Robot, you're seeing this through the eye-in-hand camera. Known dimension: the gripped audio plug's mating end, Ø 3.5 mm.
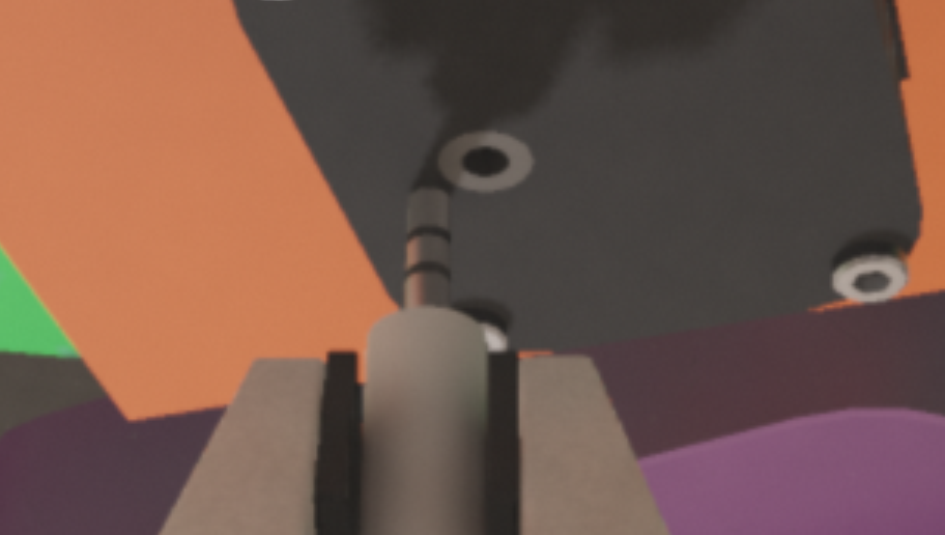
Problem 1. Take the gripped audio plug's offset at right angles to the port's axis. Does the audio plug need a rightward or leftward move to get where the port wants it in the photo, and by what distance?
Rightward, 4.5 mm
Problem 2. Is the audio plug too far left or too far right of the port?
left
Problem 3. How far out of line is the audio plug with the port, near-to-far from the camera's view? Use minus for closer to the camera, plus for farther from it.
+4.4 mm
